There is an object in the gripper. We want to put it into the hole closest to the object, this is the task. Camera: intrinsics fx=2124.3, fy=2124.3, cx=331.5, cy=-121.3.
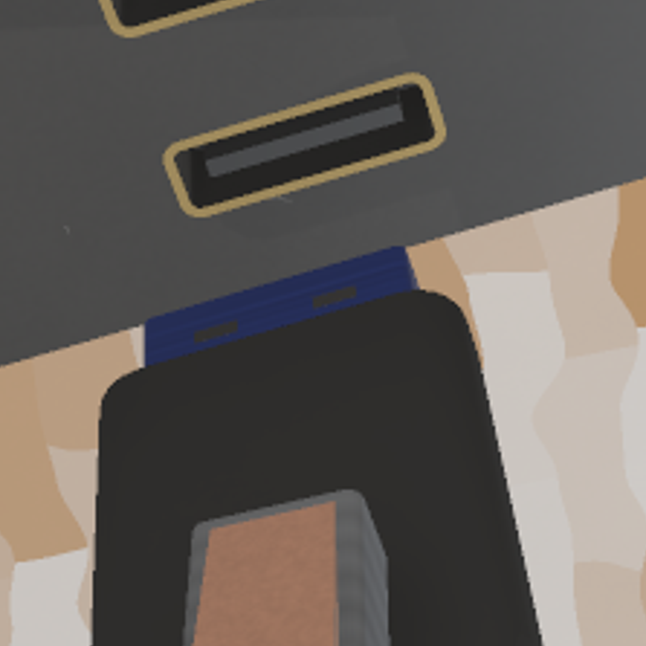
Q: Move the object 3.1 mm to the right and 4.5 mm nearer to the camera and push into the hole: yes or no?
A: Yes. It's already straight, so go ahead.
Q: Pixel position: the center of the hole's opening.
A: (305, 145)
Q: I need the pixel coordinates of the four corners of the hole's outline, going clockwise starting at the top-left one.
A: (171, 153), (418, 79), (438, 138), (193, 210)
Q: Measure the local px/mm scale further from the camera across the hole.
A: 10.2
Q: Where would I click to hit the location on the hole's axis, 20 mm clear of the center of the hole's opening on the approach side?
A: (321, 287)
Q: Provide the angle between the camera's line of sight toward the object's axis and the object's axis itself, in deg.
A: 36.0°
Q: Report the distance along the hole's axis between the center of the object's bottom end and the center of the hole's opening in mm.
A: 16.0 mm
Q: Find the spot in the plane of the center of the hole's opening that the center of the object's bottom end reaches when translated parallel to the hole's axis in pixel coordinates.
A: (273, 195)
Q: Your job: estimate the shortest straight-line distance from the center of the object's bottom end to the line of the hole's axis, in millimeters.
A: 5.5 mm
